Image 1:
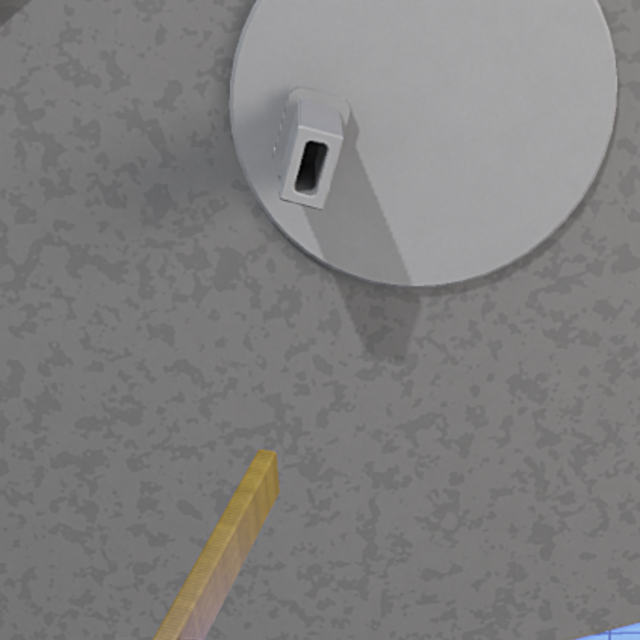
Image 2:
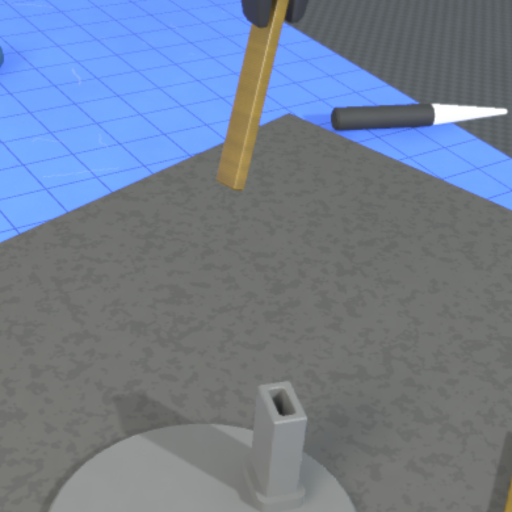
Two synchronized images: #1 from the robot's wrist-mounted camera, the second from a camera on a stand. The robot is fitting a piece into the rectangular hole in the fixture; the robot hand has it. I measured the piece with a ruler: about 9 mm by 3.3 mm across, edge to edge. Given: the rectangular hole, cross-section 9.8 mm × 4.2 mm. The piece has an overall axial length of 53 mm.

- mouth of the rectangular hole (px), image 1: [310, 168]
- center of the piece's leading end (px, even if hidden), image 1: [269, 469]
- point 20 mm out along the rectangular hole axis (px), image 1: [311, 199]
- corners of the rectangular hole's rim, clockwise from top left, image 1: [306, 139], [329, 145], [314, 197], [292, 191]
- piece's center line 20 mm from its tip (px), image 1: [226, 551]
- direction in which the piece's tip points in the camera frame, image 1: [0.30, -0.54, 0.79]
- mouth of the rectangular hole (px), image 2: [282, 400]
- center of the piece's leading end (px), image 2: [229, 186]
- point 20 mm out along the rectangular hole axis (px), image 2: [289, 335]
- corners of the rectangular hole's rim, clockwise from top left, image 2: [268, 388], [284, 386], [296, 413], [280, 415]
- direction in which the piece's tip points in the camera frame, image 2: [-0.24, 0.94, 0.23]
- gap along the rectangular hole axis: 36.4 mm
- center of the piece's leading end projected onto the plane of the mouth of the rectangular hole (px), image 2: [221, 302]
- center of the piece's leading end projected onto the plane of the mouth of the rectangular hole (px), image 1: [275, 378]
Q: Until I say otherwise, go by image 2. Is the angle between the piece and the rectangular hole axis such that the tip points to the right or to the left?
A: left
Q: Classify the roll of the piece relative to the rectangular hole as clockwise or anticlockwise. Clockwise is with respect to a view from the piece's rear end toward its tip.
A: anticlockwise
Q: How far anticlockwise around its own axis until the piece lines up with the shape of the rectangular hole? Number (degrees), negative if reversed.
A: -16
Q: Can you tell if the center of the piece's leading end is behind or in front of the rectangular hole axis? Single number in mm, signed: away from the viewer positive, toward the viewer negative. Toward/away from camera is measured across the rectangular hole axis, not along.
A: 37.9
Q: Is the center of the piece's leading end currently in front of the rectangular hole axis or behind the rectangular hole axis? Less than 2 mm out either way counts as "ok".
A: behind
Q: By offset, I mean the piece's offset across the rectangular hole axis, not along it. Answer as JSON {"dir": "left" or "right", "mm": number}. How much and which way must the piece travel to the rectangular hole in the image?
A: {"dir": "right", "mm": 17.6}
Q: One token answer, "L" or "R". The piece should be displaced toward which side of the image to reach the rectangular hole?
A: R
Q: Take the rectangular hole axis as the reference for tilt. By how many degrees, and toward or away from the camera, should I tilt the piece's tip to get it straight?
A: 19 degrees, away from the camera.
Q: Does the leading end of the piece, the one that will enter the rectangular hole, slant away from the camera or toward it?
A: toward
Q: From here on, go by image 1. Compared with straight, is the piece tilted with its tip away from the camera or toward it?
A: It's tilted with its tip toward the camera.
